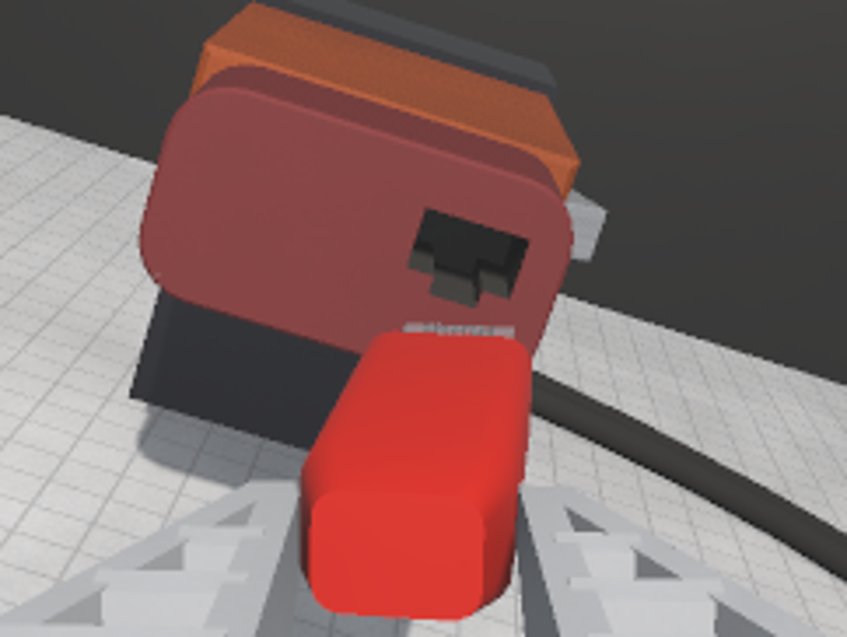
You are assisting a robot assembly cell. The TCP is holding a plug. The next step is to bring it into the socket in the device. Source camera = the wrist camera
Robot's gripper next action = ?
Swing the plug's rear end 6° to the right and 3° away from the viewer, pivoting on its tip. Turn it 17° clockwise, as seen from its rear end. Move the plug 2.0 mm to the right and 9.2 mm toward the viewer. Then slide it straight in.
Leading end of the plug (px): [459, 354]
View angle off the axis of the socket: 15°
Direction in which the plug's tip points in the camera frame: [0.11, -0.21, 0.97]
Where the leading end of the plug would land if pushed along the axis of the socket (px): [458, 333]
